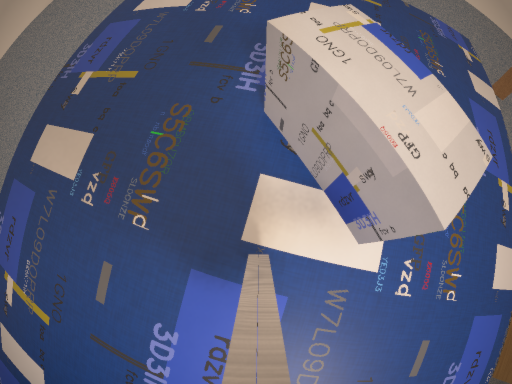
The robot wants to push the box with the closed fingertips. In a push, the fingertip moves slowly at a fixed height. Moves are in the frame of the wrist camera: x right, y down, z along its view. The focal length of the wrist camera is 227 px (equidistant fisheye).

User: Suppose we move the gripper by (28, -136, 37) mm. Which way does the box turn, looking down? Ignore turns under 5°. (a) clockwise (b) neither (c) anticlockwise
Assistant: a

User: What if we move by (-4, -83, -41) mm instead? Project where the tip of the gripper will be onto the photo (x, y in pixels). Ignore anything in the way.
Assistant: (248, 82)

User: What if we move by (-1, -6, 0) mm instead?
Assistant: (256, 253)

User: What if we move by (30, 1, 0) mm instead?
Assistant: (310, 263)

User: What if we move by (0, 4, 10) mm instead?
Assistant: (258, 265)
